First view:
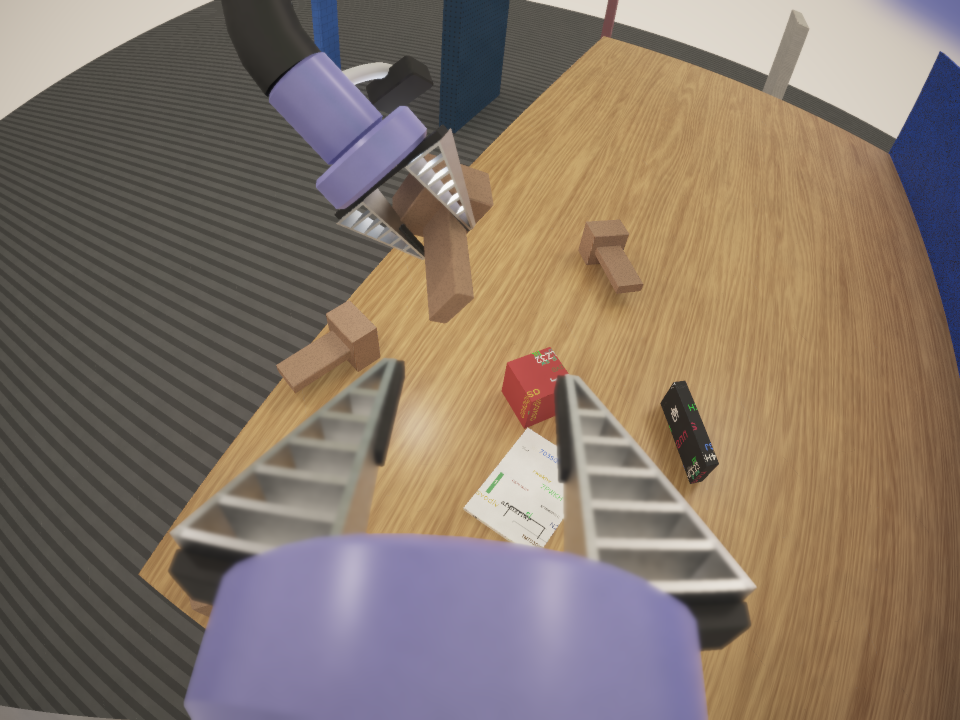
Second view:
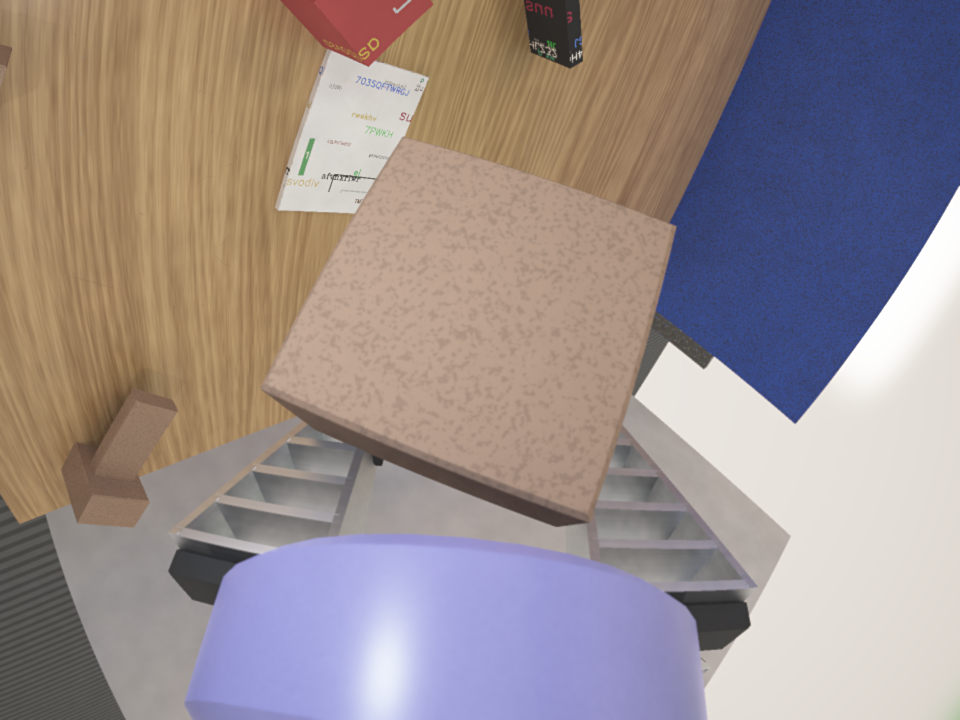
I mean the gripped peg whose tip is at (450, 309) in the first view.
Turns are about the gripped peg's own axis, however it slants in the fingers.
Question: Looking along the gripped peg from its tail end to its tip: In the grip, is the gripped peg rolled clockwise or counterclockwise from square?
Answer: Clockwise
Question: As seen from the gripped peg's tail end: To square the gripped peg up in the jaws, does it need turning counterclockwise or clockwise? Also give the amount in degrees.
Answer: Counterclockwise, 16°
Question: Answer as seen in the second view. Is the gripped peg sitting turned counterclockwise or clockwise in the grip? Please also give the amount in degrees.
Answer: Clockwise, 16°
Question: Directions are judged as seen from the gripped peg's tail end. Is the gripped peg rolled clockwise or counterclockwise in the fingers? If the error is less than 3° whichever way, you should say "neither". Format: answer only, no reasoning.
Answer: Clockwise
